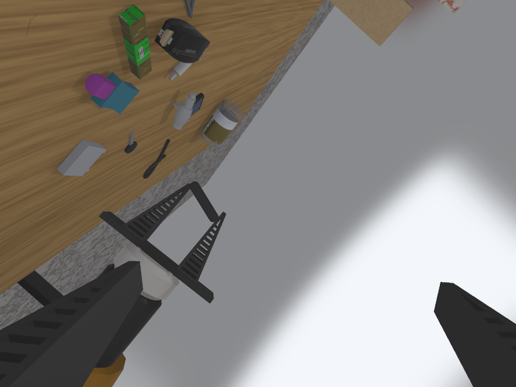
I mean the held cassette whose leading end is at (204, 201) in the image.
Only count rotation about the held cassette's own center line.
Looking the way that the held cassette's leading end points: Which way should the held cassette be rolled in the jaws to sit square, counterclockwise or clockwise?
Clockwise
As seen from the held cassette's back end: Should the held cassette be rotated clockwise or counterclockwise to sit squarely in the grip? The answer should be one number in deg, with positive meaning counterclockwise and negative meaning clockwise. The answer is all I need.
-19
